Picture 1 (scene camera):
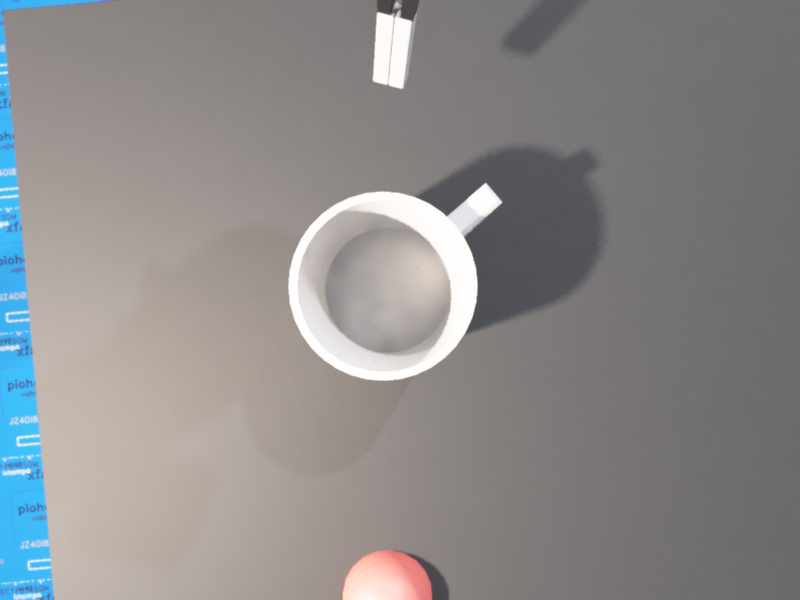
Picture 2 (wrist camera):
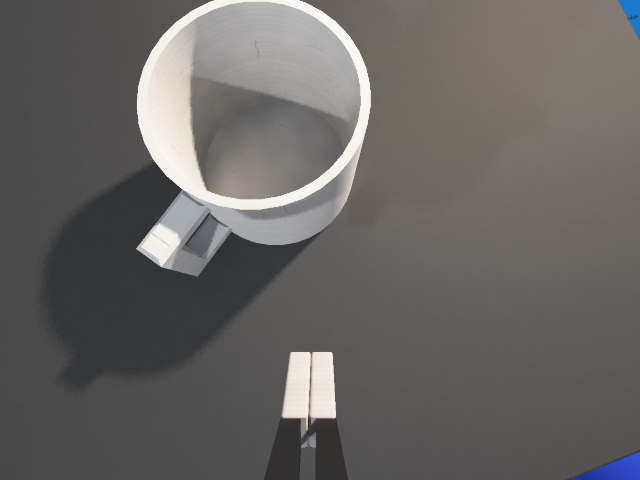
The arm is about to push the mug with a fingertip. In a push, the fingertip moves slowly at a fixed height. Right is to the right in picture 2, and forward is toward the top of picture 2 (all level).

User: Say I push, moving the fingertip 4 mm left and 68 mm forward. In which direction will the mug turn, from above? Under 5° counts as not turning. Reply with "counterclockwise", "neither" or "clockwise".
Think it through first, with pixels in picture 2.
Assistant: The push goes from [311, 364] to [299, 171].
In picture 2, it goes mostly up.
The center of mass is at [262, 156]. Projected to the push's height, it's at [247, 116].
The push's line passes right of the center of mass.
Pushing up, right of the center of mass, turns it counterclockwise.
Answer: counterclockwise
